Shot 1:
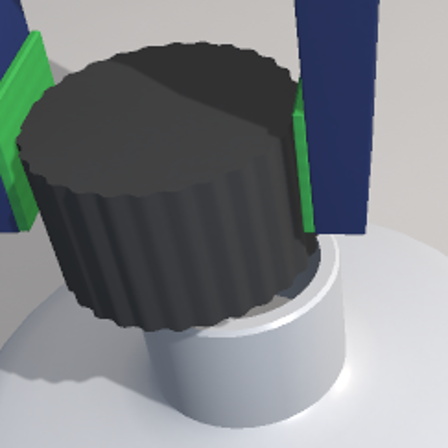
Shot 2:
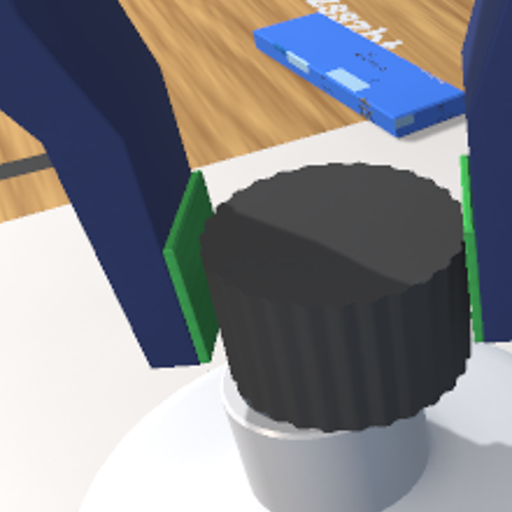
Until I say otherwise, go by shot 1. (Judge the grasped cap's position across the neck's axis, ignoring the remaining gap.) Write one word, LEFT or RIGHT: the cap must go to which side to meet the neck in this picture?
RIGHT
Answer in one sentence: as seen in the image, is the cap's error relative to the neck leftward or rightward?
Its error is leftward.
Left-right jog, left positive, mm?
-4 mm
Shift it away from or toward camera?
Toward
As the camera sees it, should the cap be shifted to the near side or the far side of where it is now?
the near side
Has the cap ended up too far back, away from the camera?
Yes
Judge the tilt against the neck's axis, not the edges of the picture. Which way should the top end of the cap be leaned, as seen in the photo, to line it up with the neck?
Right
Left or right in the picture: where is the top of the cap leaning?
Left
